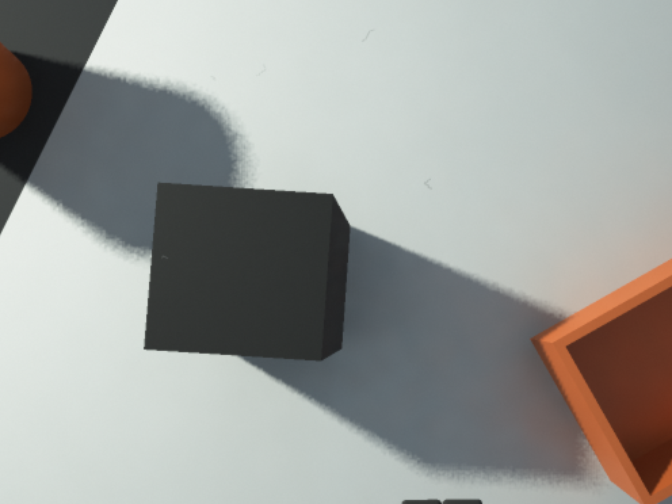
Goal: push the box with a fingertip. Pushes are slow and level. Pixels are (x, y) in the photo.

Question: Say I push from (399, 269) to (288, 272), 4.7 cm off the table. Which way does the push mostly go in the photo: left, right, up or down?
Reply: left

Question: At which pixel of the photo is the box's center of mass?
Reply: (263, 277)

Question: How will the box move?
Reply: It slides along with almost no turn.
